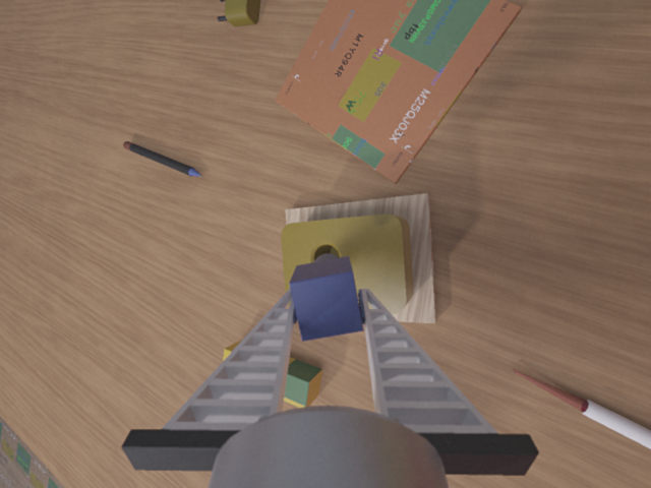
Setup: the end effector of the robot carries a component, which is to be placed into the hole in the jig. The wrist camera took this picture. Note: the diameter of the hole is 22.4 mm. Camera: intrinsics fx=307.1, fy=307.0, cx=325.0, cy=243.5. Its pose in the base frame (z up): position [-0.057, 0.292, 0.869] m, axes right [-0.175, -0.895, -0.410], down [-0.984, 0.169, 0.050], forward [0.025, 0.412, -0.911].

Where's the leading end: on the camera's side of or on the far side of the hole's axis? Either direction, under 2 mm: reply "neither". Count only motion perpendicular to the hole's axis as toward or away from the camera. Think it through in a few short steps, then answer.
Leading end at (327, 266), hole at (325, 258)
Gap along the axis ≈ 27.1 mm
Pushed straight in, it lands at (342, 262)
Its miss has a component of 15.0 px towards the camera
Scale that way ≈ 1.18 px/mm
Offset = 15.0 / 1.18 = 12.7 mm
Answer: camera's side

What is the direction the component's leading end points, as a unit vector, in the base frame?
[0.20, 0.36, -0.91]

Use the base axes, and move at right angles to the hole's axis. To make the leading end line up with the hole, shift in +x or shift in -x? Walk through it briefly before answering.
Move down in the image ≈ -6.1 mm, along [-1.00, -0.08, 0.00]
Move away from the camera ≈ 12.7 mm, along [-0.08, 1.00, 0.00]
x: -6.1 × -1.0 + 12.7 × -0.08 = 5.1 mm
Answer: +x

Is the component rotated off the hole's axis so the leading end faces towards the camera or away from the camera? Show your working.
Leading end at (327, 266)
50 mm back along its center line: (327, 290)
If it were straight, that would be at (290, 277)
The difference has a component of 28.4 px towards the camera
At about 1.65 px/mm, that's 28.4 / 1.65 = 17.2 mm
Its rear end leans asin(17.2 / 50) = 20° that way, so its leading end points away from the camera
Answer: away

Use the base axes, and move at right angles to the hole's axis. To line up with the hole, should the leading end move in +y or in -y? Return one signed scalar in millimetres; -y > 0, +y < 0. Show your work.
Move down in the image ≈ -6.1 mm, along [-1.00, -0.08, 0.00]
Move away from the camera ≈ 12.7 mm, along [-0.08, 1.00, 0.00]
y: -6.1 × -0.08 + 12.7 × 1.0 = 13.2 mm
Answer: -13.2

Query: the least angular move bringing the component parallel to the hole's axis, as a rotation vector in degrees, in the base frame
[-21, 12, 0]

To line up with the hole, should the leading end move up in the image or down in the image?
up

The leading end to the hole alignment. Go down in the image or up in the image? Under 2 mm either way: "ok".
up
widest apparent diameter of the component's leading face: 22 px
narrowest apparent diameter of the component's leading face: 21 px
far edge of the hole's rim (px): (313, 261)
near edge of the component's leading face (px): (338, 263)
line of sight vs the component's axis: 15°
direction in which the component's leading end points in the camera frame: [0.01, -0.18, 0.98]
